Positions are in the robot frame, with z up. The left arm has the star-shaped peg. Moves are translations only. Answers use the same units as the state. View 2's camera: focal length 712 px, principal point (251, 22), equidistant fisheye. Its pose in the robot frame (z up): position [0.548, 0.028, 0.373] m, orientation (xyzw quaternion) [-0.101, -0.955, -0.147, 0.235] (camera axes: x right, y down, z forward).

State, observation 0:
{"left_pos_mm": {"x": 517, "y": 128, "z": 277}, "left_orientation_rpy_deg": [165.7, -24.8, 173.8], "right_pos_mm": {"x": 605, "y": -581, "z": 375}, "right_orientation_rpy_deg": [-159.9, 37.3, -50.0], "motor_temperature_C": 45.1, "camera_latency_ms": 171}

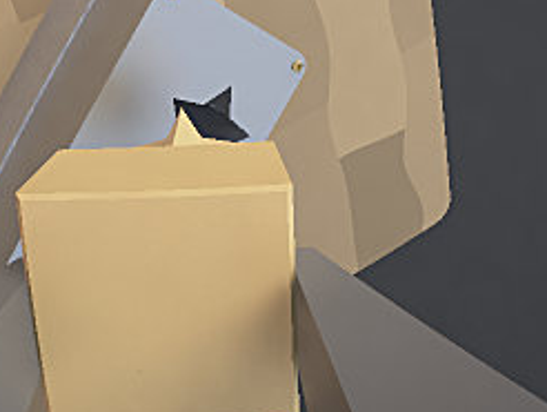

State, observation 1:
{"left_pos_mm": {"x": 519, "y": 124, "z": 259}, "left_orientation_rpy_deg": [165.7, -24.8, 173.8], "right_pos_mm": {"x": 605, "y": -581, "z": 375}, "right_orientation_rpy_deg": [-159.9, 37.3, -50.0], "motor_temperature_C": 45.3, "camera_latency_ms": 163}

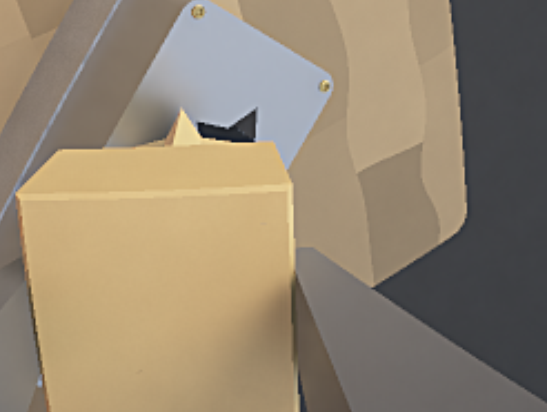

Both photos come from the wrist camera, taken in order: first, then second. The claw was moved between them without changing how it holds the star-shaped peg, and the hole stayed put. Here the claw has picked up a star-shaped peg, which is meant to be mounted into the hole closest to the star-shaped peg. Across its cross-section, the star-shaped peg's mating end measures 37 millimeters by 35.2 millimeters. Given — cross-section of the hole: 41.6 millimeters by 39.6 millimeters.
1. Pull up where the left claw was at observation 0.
{"x": 517, "y": 128, "z": 277}
